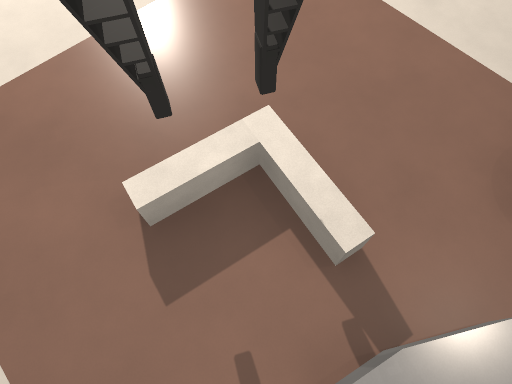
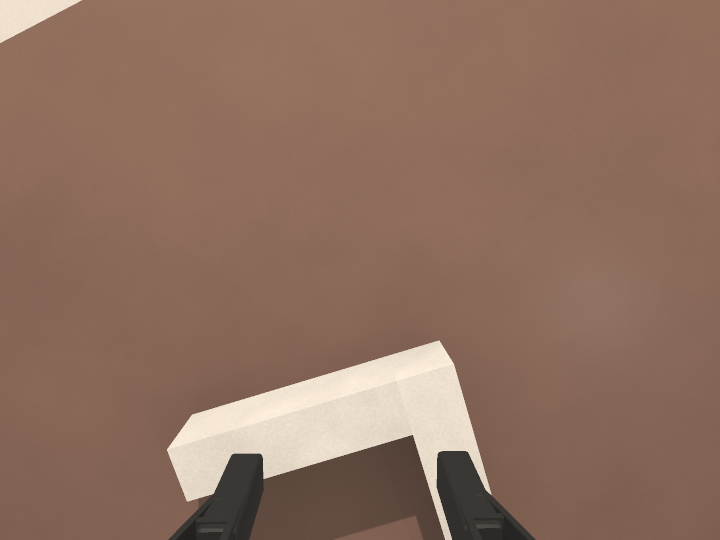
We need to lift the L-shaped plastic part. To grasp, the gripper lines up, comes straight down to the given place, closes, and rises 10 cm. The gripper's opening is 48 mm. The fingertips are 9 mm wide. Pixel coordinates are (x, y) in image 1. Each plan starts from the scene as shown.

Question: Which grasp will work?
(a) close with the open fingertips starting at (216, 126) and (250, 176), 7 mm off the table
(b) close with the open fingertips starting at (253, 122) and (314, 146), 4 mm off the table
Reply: (a)

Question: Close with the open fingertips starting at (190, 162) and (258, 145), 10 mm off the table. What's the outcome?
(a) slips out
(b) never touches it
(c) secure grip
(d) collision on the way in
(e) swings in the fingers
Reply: d

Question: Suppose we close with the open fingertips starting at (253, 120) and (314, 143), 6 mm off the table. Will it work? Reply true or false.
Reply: false

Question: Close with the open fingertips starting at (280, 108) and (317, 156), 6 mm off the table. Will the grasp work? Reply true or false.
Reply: false

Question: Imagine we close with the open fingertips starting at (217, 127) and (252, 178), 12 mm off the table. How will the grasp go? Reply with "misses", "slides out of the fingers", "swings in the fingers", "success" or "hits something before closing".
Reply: success

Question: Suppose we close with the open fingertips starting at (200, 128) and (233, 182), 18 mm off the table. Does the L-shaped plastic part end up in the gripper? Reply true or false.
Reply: true

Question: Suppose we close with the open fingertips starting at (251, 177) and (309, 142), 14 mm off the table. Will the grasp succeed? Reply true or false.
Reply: true

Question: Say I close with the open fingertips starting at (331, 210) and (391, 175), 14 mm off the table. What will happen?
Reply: A finger hits the L-shaped plastic part on the way in.

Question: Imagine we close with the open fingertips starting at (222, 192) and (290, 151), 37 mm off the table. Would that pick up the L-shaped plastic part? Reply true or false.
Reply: false
